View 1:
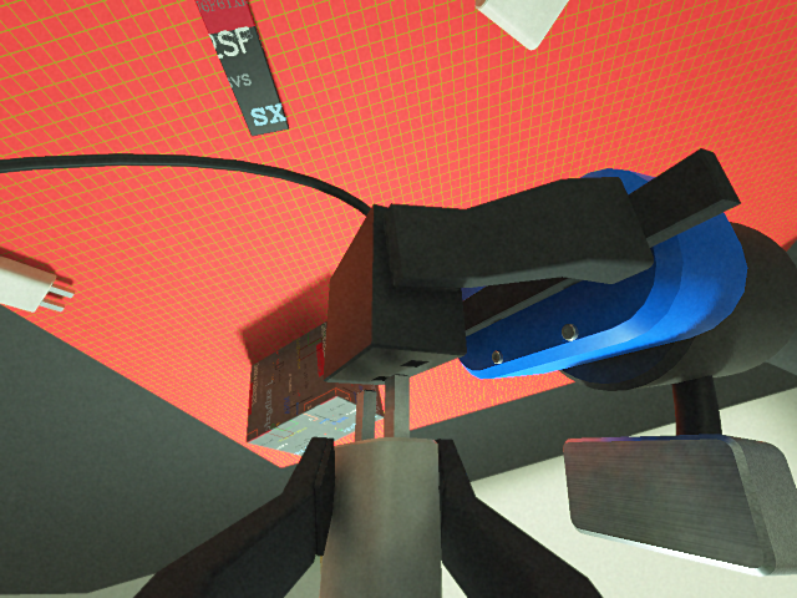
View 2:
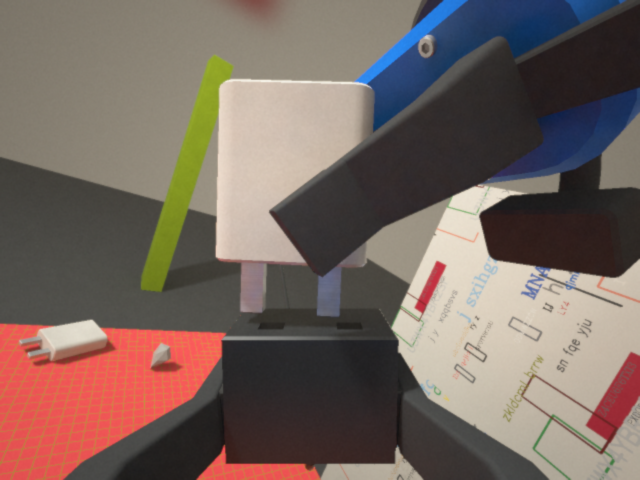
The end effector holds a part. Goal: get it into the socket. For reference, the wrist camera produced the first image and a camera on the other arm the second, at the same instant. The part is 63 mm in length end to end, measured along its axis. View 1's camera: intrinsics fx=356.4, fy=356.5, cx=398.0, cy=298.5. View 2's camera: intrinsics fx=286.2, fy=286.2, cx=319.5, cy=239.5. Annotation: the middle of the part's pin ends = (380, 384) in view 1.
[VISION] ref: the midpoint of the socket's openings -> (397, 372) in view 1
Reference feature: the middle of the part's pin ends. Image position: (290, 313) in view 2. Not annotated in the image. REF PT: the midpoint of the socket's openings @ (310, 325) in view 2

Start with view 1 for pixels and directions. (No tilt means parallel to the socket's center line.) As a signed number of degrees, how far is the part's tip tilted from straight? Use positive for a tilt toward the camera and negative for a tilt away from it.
-3°
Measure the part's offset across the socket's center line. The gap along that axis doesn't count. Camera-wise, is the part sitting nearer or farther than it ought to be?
farther
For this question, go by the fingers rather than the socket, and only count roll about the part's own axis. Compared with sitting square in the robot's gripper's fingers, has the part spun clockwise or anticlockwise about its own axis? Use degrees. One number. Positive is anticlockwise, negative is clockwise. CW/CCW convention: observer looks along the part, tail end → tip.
-24
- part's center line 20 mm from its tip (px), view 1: (377, 462)
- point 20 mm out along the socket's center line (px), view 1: (397, 451)
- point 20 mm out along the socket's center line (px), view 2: (310, 256)
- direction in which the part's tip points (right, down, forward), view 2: [-0.04, 1.00, 0.05]
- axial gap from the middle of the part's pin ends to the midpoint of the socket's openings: 2.6 mm
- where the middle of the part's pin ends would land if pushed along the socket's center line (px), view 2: (290, 322)
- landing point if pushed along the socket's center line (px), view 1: (380, 375)
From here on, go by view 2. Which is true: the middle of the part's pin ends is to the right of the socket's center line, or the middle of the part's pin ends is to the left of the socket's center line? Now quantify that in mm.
left, 5.8 mm
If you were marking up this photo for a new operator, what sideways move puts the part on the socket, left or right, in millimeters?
Right, 5.8 mm
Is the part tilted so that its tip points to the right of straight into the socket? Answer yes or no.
no
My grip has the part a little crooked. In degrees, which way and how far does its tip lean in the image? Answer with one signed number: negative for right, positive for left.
3°
